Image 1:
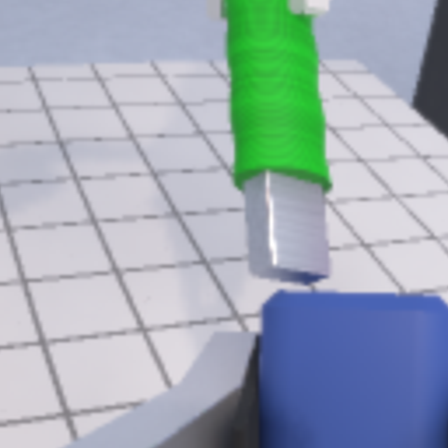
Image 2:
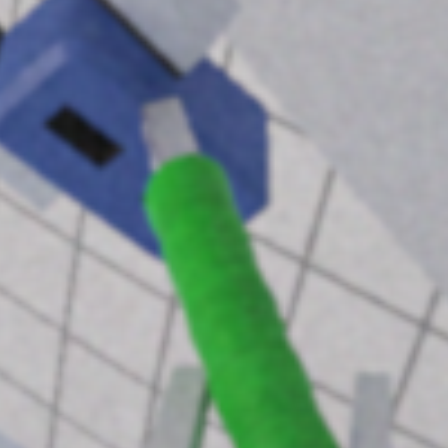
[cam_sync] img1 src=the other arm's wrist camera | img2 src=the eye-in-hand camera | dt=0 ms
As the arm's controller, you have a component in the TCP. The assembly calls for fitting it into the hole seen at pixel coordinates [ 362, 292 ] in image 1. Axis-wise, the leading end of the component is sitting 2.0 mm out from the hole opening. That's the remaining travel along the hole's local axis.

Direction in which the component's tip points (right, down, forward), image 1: [0.11, 0.95, -0.31]
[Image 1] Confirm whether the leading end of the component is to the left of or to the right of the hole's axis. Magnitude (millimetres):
10 mm left
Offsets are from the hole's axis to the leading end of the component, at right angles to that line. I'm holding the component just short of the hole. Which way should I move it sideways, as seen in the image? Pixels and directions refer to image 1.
Right.
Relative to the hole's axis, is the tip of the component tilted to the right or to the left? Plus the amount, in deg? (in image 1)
7° right
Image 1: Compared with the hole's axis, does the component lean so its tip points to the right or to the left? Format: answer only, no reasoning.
Right
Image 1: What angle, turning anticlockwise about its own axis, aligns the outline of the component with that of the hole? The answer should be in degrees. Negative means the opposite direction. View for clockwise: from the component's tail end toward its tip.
38
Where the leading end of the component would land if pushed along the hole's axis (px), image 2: [164, 121]
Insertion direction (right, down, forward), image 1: [-0.03, 1.00, -0.06]
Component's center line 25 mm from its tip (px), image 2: [209, 255]
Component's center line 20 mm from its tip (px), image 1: [280, 150]
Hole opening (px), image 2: [83, 137]
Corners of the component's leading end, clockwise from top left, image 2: [140, 106], [177, 97], [186, 152], [151, 161]
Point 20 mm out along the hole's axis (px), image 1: [367, 148]
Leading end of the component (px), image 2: [163, 130]
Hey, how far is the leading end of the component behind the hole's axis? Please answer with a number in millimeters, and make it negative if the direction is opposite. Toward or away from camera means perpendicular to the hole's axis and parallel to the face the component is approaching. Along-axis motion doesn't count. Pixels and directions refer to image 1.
8
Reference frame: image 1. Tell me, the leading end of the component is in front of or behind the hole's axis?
Behind
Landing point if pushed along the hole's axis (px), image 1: [290, 290]
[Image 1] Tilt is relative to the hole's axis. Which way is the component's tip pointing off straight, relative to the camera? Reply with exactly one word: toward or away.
toward
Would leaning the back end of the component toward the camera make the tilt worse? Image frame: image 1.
No
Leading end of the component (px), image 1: [291, 276]
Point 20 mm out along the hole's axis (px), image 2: [68, 230]
